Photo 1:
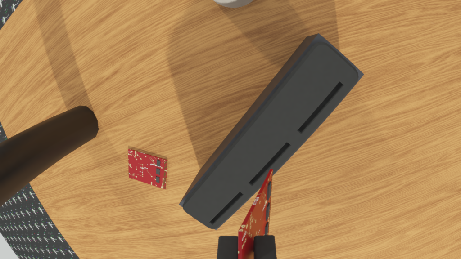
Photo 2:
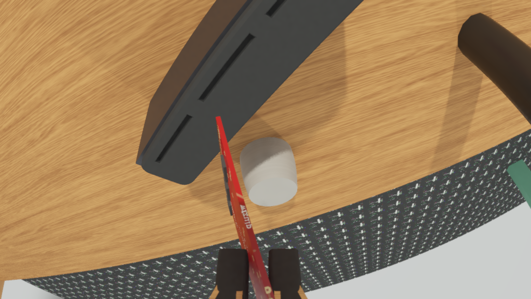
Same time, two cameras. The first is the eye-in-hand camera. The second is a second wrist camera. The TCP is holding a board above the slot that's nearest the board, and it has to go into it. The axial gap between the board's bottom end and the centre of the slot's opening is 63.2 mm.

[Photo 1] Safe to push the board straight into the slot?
No. Swing the board's rear end 9° right and 5° away from the camera, pivoting on its leading end. Roll it 38° clockwise, as seen from its rear end. Move the board 3 mm left and 4 mm away from the camera. Then guide it straight in.
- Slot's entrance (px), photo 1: (268, 164)
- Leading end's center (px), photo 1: (269, 204)
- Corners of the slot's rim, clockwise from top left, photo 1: (286, 142), (290, 145), (252, 185), (248, 182)
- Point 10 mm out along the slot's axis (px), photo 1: (268, 170)
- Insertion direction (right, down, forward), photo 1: [0.18, -0.33, 0.93]
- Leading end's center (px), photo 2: (223, 159)
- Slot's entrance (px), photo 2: (224, 70)
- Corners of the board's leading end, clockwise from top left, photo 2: (215, 117), (220, 116), (228, 188), (225, 189)
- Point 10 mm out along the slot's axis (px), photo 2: (225, 79)
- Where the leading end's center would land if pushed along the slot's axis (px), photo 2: (219, 76)
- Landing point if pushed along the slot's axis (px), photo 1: (272, 160)
